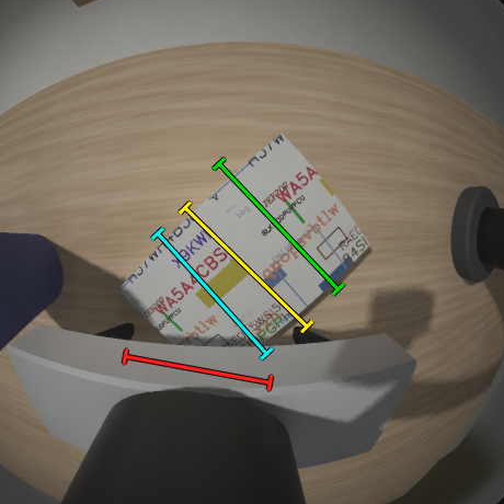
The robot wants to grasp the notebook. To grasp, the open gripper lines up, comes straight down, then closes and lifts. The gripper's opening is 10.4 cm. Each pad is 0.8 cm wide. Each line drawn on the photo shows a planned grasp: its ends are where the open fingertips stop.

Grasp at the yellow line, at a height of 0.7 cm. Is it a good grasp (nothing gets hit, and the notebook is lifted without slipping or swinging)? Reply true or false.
true
